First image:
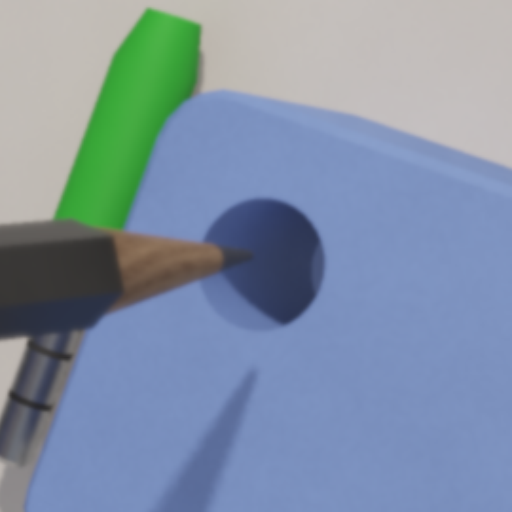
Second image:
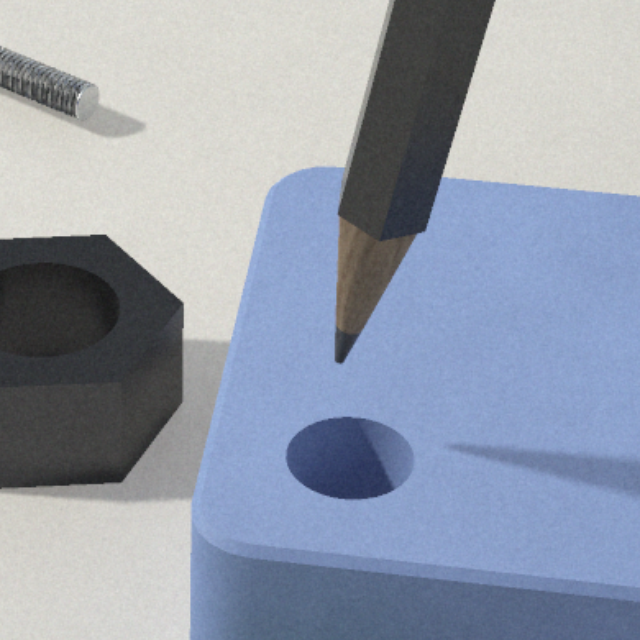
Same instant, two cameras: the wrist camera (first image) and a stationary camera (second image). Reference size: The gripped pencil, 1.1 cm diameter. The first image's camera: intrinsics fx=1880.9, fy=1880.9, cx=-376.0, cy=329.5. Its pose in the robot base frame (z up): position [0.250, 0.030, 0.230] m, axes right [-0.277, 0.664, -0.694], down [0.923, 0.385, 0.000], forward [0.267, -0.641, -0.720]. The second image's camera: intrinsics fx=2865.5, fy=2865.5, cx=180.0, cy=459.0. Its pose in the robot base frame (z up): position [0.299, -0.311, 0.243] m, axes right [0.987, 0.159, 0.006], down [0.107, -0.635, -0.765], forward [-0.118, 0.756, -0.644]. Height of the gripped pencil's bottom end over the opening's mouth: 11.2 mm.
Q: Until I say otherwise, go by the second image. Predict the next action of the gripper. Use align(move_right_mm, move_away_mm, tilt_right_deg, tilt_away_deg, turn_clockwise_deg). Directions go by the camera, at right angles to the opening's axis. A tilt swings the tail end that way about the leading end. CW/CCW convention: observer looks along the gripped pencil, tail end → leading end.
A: align(1.8, -3.7, -9, 10, 0)

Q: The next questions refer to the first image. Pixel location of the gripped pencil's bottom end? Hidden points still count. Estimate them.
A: [249, 255]

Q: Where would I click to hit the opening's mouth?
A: [260, 264]

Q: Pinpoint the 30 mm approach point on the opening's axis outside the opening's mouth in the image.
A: [123, 257]

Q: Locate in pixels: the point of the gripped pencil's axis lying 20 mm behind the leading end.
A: [119, 269]

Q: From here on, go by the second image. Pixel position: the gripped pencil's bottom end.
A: [339, 360]

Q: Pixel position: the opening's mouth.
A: [350, 457]

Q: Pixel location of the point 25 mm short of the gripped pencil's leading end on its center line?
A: [382, 206]

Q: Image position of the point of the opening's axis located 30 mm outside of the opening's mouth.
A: [362, 244]

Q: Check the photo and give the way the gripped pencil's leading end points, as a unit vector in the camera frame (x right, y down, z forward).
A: [-0.14, 0.63, 0.77]

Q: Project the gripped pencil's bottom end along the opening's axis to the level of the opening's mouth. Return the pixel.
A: [335, 436]

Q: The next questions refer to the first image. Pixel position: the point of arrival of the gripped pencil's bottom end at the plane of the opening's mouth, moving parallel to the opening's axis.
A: [295, 258]
